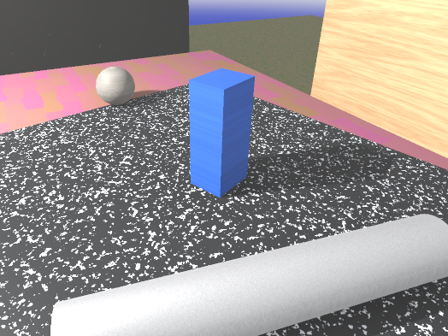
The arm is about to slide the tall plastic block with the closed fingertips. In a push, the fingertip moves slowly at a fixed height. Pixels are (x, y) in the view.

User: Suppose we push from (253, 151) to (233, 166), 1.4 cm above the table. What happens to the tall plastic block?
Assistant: It slides, and turns clockwise by about 30° (seen from above).
